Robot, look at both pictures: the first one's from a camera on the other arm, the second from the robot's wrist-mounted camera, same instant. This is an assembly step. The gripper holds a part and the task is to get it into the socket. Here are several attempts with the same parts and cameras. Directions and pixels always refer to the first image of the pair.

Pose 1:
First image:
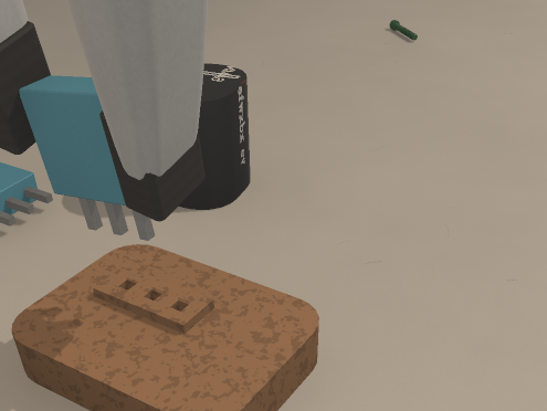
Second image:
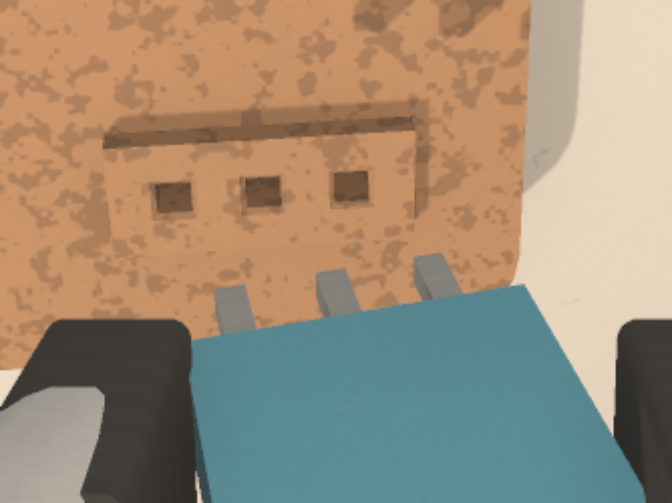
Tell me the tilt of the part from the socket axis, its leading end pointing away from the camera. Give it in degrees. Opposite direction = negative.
-6
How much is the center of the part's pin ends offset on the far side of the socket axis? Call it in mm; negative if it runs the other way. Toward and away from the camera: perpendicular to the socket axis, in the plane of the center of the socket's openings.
2.4
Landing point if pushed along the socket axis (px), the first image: (131, 290)

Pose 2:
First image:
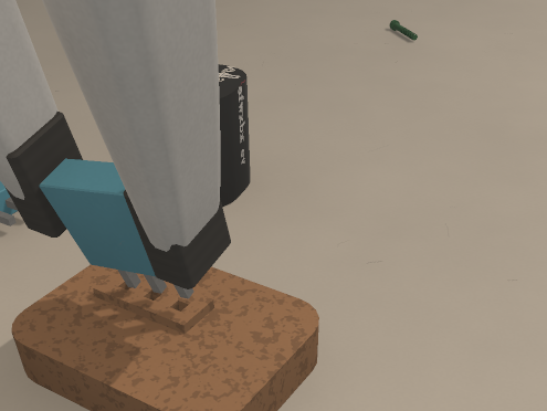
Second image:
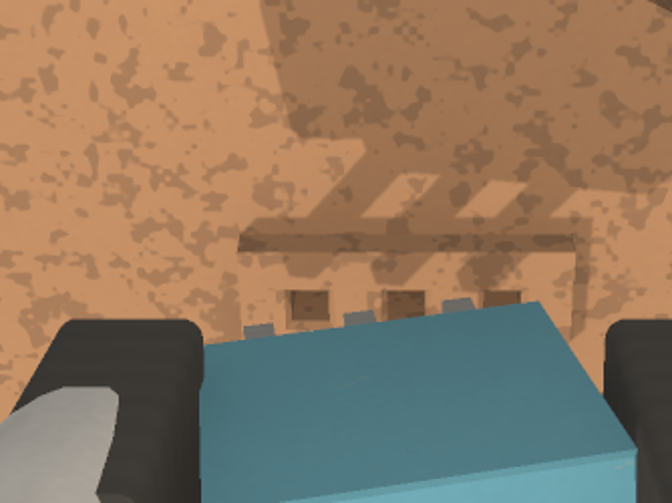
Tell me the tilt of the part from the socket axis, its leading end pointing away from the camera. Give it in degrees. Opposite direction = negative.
5
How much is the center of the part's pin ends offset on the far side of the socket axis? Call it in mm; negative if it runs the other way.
-3.4
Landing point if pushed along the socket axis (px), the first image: (162, 301)

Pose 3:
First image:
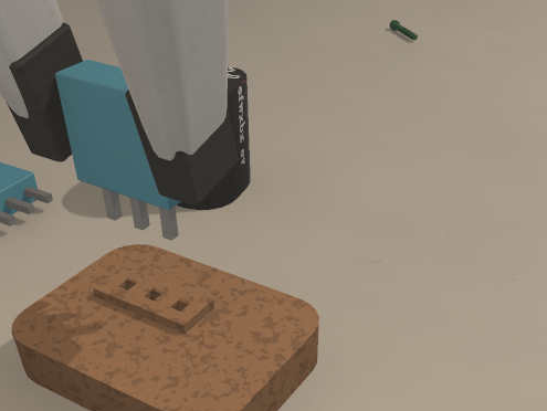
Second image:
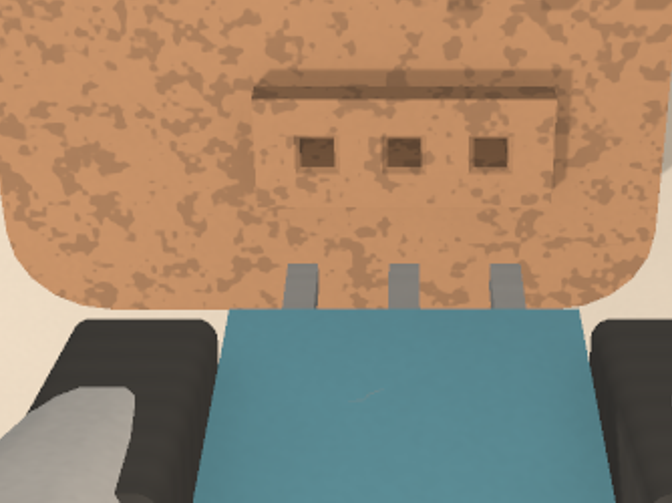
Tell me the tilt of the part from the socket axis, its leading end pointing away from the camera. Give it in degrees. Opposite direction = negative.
0
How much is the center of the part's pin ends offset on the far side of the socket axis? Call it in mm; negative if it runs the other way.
0.0
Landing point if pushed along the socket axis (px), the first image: (152, 293)

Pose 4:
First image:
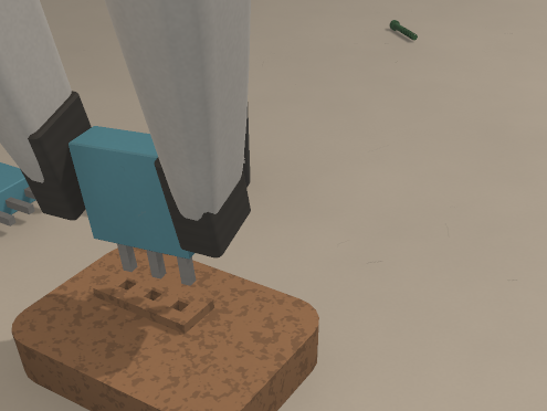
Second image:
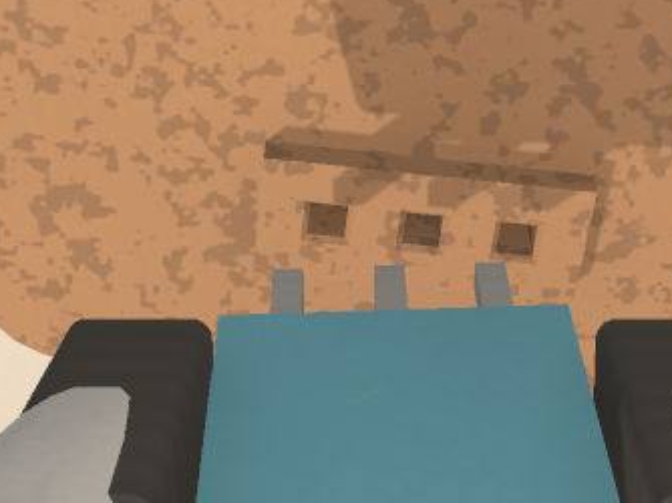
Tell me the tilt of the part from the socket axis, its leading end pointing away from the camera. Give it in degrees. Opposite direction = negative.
-1
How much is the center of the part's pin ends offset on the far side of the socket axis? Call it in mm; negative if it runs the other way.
-1.7
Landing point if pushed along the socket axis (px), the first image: (162, 296)
